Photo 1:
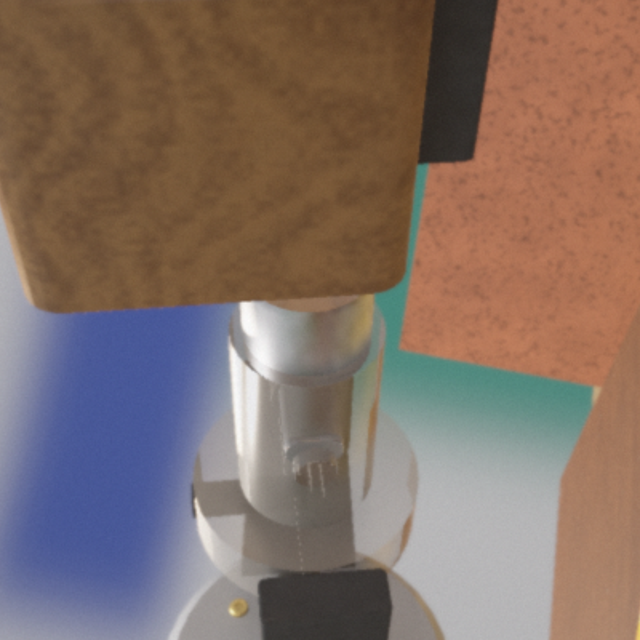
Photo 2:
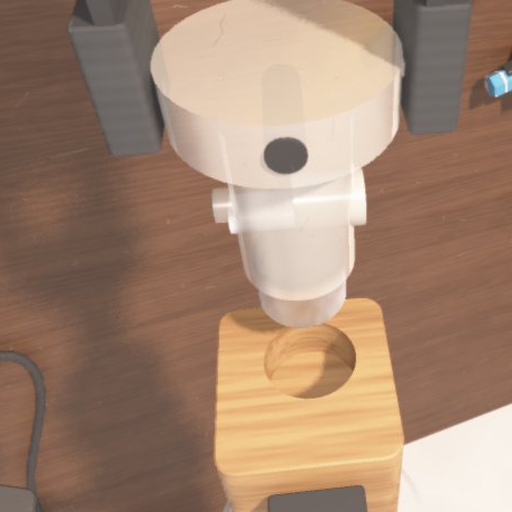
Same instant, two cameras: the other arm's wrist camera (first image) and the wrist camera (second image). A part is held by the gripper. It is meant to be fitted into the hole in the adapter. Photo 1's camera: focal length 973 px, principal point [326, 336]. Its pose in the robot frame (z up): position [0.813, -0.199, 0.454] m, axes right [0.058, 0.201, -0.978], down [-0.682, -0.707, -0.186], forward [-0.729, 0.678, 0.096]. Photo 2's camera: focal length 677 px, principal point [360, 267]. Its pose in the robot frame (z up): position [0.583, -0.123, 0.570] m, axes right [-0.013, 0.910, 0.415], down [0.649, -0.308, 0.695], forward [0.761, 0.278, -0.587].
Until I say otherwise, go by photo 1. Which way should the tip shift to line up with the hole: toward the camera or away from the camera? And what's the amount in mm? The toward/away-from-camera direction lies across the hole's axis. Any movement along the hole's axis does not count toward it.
0 mm
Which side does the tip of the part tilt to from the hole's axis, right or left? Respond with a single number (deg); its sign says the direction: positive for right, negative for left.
0
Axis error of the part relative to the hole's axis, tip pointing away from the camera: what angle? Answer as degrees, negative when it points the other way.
0
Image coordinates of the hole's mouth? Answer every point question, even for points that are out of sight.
[251, 186]
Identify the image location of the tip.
[307, 266]
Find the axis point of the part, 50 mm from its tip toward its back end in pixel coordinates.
[306, 462]
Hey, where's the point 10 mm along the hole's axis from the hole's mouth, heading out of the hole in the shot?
[254, 241]
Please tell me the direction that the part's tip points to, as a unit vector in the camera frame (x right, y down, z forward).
[0.02, -0.69, -0.72]
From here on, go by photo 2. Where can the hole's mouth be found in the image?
[310, 358]
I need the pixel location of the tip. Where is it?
[303, 295]
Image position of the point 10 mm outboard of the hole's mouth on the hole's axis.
[307, 334]
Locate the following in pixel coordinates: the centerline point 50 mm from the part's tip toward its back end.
[285, 124]
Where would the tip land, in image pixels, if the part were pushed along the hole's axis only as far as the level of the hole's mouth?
[307, 333]
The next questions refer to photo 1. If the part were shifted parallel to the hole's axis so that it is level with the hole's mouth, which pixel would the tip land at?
[308, 185]
